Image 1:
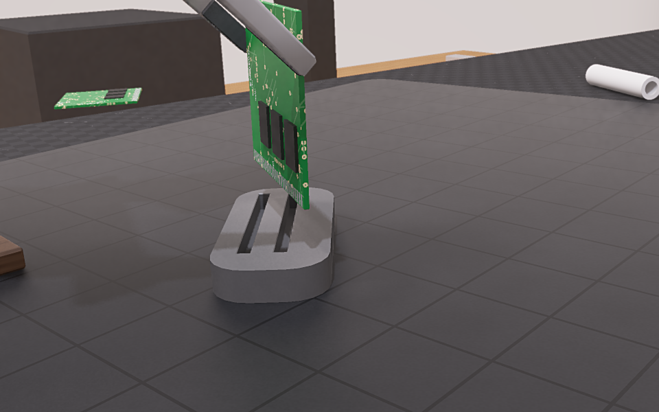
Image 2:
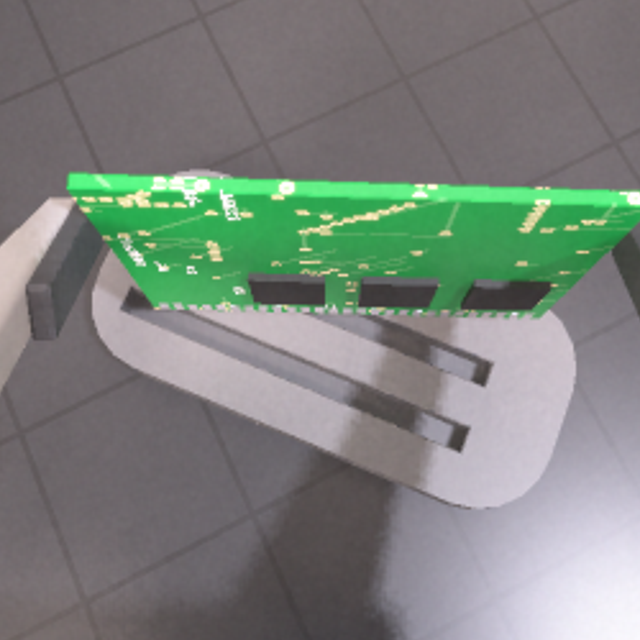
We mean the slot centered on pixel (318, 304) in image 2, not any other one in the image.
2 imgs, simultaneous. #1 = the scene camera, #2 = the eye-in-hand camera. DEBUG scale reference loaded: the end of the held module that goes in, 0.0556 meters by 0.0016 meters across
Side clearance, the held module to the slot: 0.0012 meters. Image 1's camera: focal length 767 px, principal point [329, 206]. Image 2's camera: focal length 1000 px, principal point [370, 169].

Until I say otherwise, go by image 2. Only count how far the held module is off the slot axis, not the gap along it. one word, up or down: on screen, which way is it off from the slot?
down
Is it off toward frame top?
No
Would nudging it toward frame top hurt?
No
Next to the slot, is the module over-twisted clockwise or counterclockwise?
counterclockwise
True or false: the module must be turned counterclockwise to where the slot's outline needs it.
False
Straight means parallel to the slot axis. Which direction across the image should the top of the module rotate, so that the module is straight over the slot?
Left
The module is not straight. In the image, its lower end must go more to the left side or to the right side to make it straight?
right
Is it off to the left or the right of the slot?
right
